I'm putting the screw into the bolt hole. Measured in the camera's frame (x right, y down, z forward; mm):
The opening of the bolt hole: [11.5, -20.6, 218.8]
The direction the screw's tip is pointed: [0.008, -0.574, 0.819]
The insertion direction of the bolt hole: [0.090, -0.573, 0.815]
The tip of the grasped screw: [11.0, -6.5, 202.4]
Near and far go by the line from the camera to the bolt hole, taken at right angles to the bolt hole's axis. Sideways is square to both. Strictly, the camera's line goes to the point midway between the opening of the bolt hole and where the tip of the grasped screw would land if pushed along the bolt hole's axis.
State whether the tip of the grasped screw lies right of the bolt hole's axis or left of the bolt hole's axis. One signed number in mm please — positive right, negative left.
1.5

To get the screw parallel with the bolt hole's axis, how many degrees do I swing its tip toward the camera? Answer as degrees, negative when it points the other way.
0.3

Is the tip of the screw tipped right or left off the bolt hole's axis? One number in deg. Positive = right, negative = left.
-4.7

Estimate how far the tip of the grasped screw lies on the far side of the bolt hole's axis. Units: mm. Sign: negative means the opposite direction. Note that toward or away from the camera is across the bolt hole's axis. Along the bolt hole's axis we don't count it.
2.0
